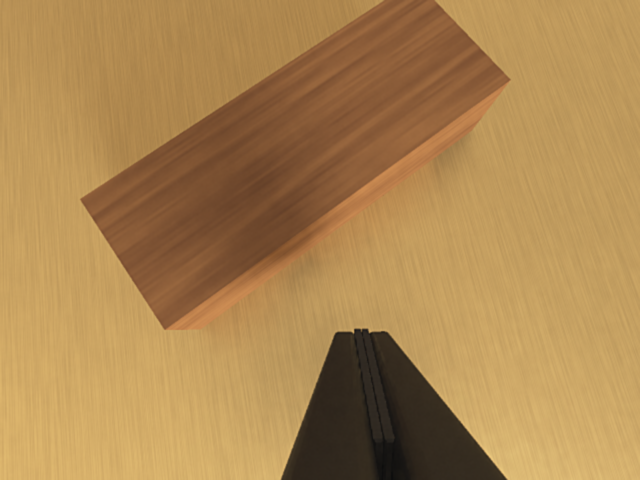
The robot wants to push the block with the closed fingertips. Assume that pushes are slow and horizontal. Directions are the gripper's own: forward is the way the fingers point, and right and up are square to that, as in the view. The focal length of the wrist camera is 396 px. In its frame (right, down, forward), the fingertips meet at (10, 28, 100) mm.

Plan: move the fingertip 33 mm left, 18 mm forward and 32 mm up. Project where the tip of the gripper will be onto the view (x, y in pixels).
(233, 212)

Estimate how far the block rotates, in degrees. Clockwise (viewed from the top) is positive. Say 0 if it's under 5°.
19
